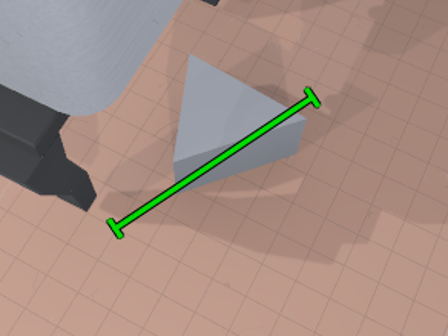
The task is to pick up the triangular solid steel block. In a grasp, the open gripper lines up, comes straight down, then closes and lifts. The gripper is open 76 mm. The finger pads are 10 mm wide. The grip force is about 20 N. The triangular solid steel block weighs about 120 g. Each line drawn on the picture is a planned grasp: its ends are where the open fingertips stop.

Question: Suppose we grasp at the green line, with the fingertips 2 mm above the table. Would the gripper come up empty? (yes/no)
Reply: no
